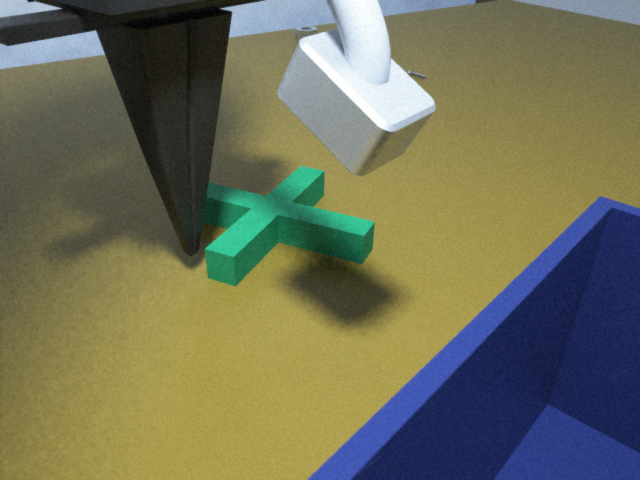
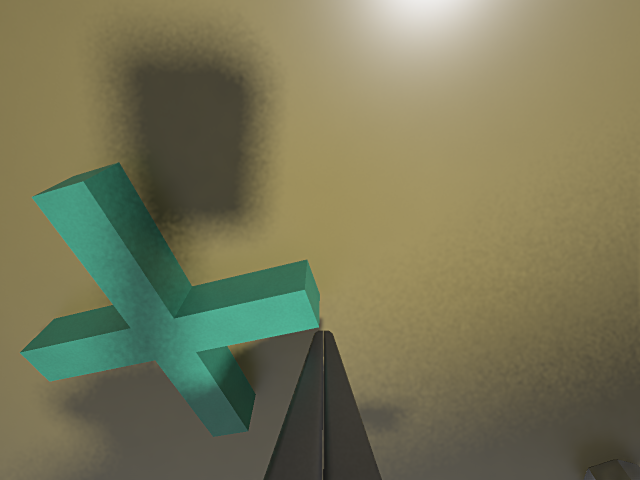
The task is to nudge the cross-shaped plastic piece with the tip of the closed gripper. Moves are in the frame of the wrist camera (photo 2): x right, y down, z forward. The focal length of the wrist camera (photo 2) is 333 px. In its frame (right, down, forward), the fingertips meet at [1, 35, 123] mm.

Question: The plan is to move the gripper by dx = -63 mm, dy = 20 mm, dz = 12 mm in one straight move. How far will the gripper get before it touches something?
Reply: About 40 mm

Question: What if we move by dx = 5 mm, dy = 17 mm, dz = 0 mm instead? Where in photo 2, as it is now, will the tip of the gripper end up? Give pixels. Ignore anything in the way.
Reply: [337, 381]
